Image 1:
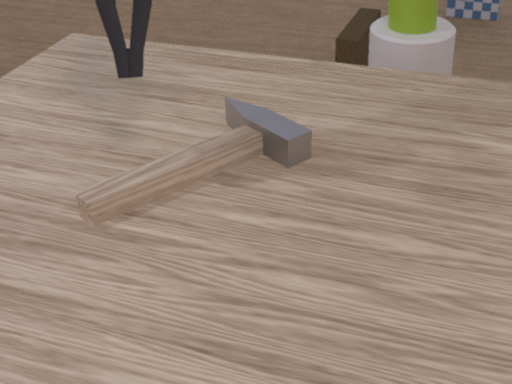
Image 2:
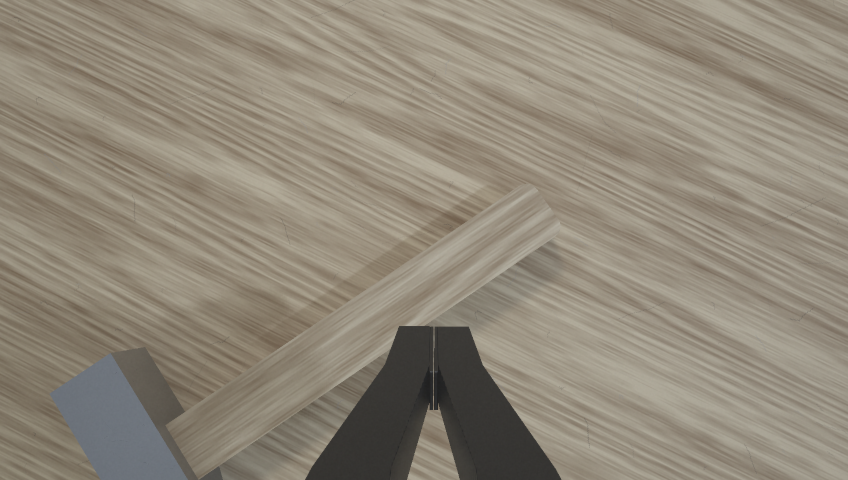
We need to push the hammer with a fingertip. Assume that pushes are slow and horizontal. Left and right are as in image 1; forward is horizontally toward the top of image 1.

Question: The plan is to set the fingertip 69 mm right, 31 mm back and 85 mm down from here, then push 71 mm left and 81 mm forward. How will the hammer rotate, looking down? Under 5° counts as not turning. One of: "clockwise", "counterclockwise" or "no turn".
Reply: clockwise
